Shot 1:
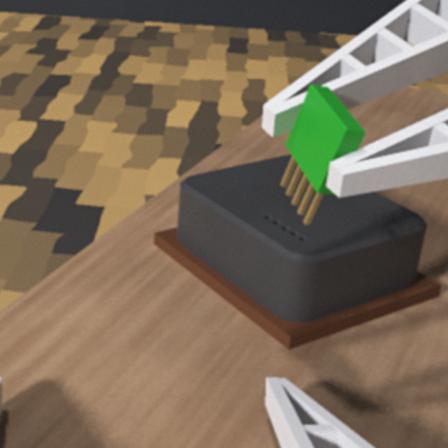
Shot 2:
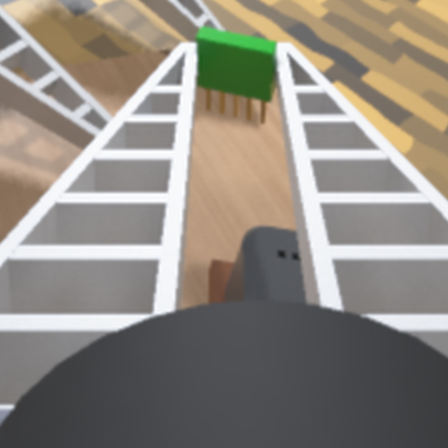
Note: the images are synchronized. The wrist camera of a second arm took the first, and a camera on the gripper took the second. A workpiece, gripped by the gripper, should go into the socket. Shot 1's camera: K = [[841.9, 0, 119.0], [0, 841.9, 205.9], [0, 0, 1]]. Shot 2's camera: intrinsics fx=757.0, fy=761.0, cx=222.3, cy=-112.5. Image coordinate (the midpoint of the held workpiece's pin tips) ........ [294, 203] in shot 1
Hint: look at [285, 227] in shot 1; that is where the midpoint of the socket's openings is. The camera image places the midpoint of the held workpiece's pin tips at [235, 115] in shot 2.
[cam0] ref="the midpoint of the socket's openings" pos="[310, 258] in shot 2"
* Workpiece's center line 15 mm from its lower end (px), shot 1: [319, 147]
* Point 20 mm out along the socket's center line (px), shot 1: [294, 157]
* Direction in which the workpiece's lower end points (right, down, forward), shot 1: [-0.24, 0.80, 0.55]
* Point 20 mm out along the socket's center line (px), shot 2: [335, 197]
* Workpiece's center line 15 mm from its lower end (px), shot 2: [236, 70]
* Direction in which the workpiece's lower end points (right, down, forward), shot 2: [0.00, 0.86, 0.51]
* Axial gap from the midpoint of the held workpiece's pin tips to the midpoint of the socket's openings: 20.9 mm
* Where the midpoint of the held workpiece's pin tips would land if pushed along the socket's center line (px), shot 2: [215, 178]
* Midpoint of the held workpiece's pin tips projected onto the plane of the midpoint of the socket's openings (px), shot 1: [283, 285]

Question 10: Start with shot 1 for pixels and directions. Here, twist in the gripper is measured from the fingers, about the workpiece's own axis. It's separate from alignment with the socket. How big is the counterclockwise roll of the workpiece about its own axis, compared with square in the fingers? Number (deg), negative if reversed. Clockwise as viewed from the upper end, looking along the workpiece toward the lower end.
-16.7

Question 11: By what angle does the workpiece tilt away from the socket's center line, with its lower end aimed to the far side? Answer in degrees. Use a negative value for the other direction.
5.6

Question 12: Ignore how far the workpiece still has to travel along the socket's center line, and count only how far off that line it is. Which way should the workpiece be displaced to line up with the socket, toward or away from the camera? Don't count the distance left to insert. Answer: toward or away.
away

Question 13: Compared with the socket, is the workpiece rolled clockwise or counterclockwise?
Clockwise

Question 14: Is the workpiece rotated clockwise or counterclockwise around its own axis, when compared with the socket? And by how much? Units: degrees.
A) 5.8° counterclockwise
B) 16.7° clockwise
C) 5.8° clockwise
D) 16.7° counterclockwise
B

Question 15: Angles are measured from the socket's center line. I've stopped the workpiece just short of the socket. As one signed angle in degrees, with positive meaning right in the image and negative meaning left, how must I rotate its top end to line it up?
-14.1°

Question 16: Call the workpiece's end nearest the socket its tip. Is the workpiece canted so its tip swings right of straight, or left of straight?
Left
